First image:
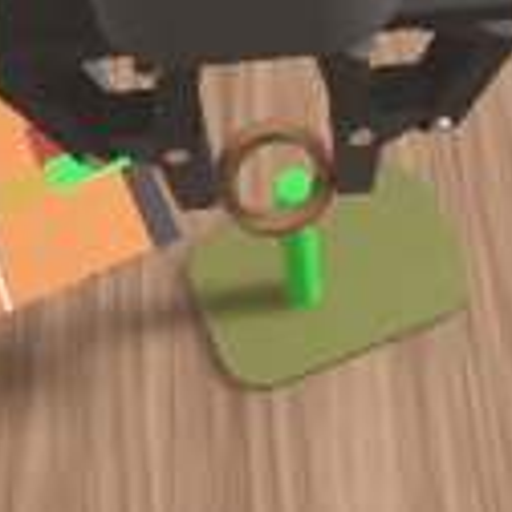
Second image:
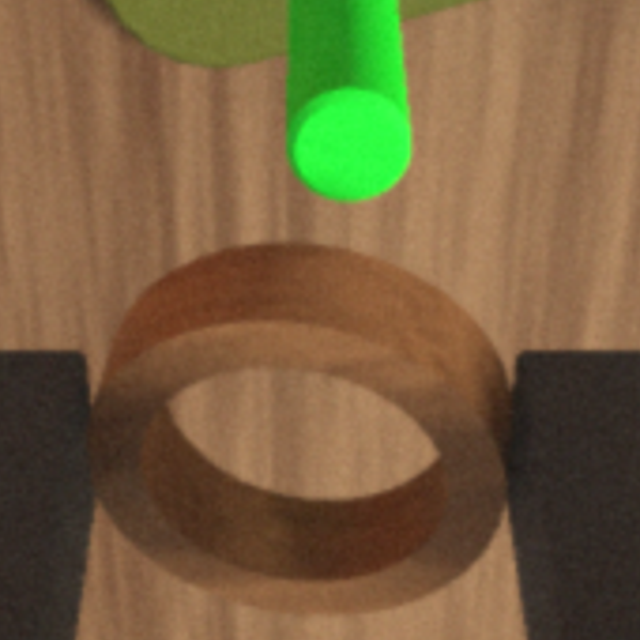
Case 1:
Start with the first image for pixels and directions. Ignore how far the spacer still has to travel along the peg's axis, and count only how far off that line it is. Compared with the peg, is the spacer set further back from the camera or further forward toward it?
Further forward
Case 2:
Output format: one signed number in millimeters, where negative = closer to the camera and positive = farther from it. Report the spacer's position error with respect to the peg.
-7
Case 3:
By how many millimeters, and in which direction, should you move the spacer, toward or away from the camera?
7 mm away from the camera
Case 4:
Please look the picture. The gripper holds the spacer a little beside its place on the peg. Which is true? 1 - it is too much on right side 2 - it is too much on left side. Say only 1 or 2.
2
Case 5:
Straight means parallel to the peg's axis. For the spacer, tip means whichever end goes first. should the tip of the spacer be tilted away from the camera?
no
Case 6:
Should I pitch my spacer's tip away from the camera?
No.
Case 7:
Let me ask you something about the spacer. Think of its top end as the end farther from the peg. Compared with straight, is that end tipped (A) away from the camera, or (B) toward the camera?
B
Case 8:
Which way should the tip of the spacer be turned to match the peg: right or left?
Left
